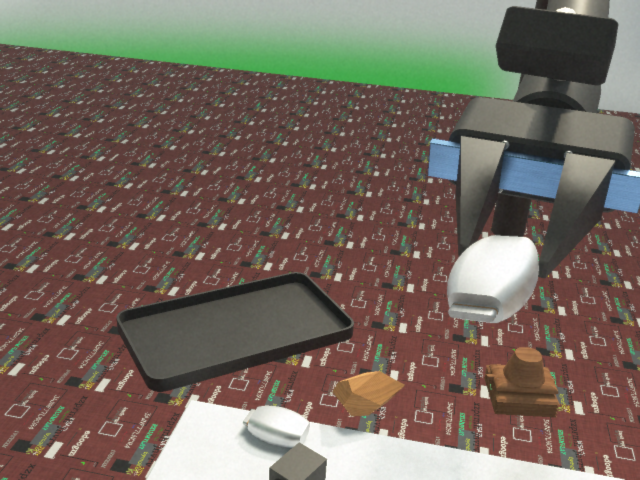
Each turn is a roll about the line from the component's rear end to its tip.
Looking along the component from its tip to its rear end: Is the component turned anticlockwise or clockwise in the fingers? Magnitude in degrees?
Anticlockwise, 13.8 degrees
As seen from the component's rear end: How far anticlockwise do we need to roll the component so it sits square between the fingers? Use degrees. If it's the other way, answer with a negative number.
13.8
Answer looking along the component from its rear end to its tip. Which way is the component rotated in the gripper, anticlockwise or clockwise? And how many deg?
Clockwise, 13.8 degrees
